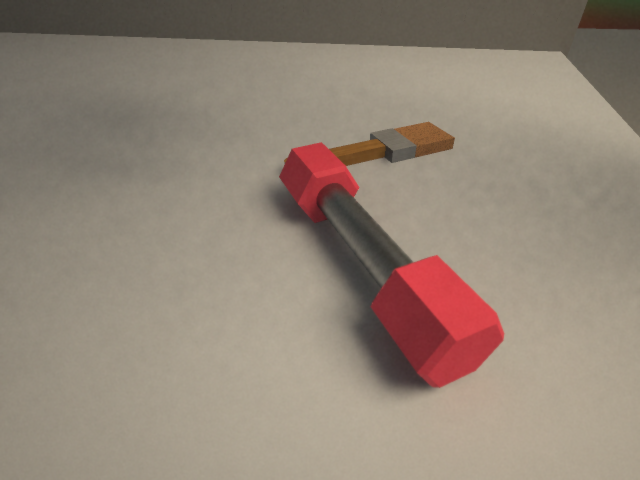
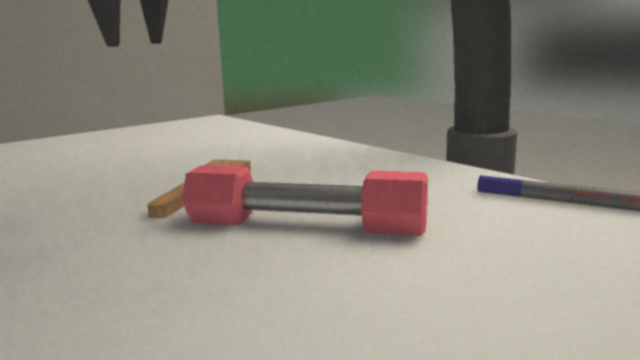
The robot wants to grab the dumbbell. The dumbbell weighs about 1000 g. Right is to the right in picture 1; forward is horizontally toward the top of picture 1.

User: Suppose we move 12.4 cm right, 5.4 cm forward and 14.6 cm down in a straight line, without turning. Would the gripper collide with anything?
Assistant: Yes.
